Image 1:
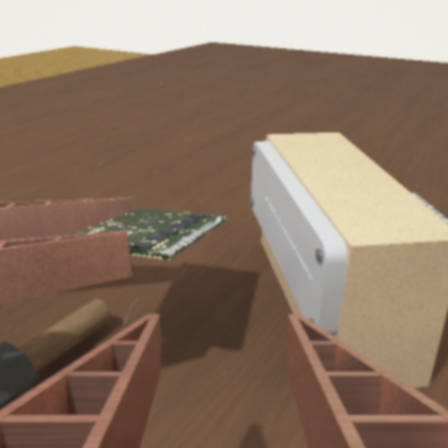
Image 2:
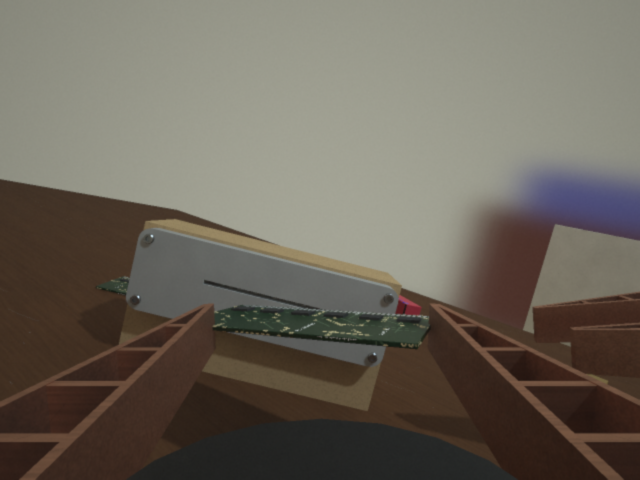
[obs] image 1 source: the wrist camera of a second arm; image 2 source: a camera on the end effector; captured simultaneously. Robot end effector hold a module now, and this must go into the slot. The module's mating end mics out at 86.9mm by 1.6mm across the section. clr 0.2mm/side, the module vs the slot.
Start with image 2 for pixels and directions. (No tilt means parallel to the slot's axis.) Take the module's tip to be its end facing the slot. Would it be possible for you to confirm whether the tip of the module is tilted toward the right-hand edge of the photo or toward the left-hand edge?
It is tilted toward the right-hand edge.
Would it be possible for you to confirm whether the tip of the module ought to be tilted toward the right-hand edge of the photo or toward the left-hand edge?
It ought to be tilted toward the left-hand edge.
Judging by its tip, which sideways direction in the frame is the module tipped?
Right
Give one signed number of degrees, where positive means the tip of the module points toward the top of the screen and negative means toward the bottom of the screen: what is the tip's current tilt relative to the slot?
-5
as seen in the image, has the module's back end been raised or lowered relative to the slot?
it's been raised.
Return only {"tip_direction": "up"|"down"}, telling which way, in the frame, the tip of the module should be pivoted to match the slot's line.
{"tip_direction": "up"}
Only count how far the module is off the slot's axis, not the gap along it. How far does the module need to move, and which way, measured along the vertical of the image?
5.3 mm toward the bottom
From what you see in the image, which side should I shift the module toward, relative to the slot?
The left
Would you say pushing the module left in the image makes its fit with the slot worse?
No
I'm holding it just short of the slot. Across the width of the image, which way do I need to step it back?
To the left.
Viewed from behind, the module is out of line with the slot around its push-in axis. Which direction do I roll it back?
Clockwise
